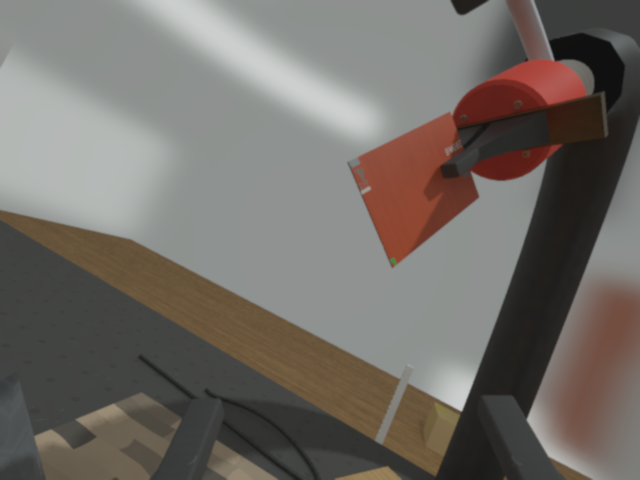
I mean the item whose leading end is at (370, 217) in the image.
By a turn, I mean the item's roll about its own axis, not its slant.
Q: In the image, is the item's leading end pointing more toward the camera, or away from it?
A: toward

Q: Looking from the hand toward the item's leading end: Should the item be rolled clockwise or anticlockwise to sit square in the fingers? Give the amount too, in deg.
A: 7 degrees anticlockwise

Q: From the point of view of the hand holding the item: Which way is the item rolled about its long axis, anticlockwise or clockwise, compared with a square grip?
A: clockwise

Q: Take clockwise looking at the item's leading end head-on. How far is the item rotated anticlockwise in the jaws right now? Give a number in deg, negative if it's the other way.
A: 7
